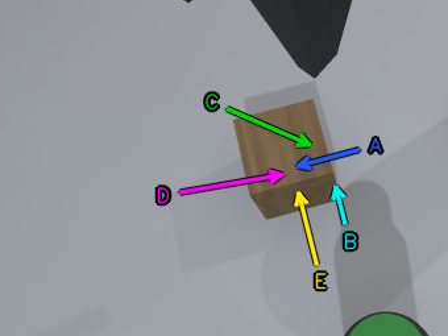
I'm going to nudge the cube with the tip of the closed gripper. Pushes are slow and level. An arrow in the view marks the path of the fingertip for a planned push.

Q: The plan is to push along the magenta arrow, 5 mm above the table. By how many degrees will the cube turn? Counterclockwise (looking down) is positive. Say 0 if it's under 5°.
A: 0
